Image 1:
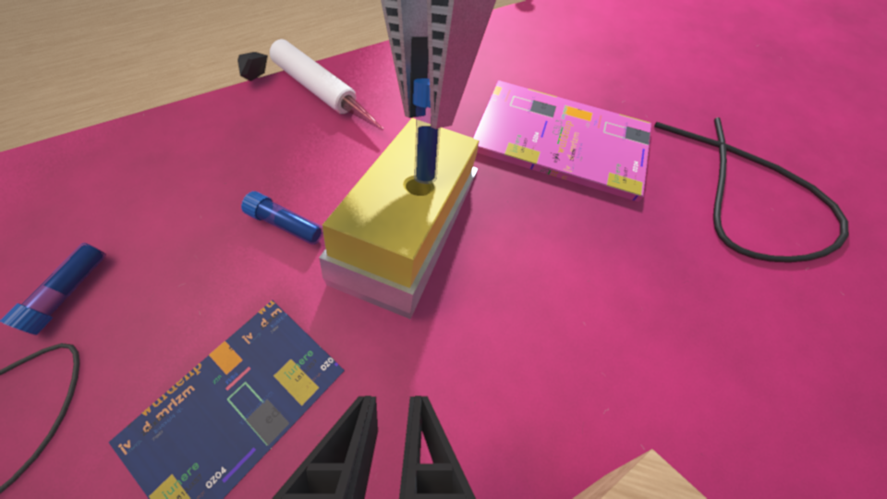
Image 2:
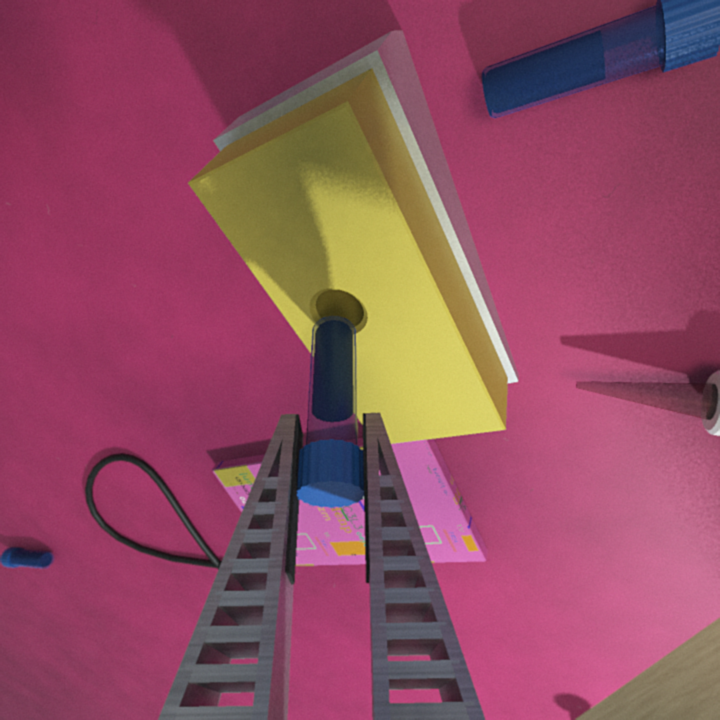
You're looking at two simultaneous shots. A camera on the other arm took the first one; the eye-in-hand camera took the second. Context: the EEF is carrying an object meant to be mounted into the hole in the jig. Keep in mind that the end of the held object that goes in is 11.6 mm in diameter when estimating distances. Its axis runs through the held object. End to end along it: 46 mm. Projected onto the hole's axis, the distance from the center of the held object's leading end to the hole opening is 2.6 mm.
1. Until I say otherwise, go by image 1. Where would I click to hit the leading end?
(425, 179)

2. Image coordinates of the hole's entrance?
(418, 185)

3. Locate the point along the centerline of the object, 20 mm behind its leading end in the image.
(427, 140)

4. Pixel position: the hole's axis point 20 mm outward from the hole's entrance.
(422, 152)

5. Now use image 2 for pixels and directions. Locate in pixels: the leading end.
(334, 328)

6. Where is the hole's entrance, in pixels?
(338, 312)

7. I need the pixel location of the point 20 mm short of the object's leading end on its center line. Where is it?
(332, 392)

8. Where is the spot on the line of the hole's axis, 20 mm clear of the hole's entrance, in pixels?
(316, 365)

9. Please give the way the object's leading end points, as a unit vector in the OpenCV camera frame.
[-0.02, -0.80, 0.60]

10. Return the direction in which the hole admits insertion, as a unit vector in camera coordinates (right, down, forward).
[0.23, -0.69, 0.69]

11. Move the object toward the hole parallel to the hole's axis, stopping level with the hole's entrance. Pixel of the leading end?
(336, 322)

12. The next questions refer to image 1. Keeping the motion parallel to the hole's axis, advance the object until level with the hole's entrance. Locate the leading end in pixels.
(424, 183)

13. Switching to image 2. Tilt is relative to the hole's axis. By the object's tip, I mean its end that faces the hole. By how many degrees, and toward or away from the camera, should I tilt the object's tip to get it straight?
3.4 degrees, away from the camera.

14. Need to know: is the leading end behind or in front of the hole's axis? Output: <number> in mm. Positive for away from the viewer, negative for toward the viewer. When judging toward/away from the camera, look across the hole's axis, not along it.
3.5

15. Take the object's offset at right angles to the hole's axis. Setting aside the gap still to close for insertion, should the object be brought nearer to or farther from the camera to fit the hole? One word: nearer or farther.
nearer

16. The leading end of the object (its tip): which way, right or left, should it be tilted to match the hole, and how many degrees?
Right, 16.0°

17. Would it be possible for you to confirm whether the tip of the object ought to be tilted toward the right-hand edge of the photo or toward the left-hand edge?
It ought to be tilted toward the right-hand edge.

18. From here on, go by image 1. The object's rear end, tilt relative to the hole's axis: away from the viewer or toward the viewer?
away

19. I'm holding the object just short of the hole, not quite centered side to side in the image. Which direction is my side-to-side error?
Rightward.

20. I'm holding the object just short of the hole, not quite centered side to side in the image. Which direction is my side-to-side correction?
Leftward.
